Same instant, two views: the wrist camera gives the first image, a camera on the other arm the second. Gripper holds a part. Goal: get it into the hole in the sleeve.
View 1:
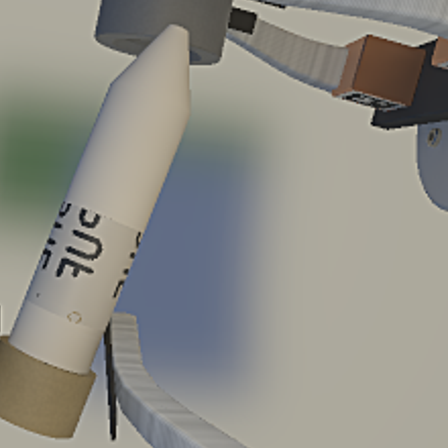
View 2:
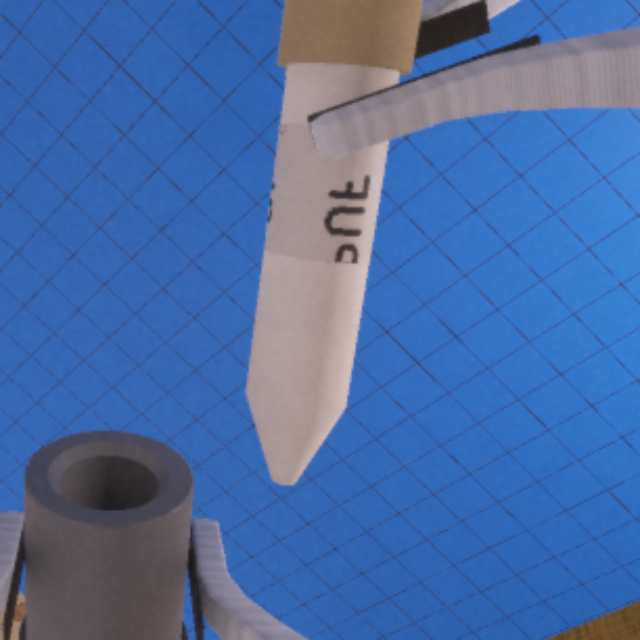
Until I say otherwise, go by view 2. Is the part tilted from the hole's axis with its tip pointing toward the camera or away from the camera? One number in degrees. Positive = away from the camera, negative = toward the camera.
-11
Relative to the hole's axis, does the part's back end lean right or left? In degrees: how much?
right, 1 degree
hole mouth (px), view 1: (156, 50)
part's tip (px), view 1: (178, 29)
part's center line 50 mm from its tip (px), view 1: (85, 261)
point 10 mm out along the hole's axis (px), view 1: (148, 91)
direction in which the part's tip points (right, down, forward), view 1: [0.37, -0.93, 0.04]
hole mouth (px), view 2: (109, 473)
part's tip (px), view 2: (283, 480)
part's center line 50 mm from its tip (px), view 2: (324, 197)
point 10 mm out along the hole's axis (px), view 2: (110, 425)
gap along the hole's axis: 0.5 mm
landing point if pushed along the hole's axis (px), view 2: (283, 482)
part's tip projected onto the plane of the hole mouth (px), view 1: (178, 26)
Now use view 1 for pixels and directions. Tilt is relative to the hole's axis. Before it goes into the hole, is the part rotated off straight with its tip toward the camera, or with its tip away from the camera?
It's rotated with its tip away from the camera.
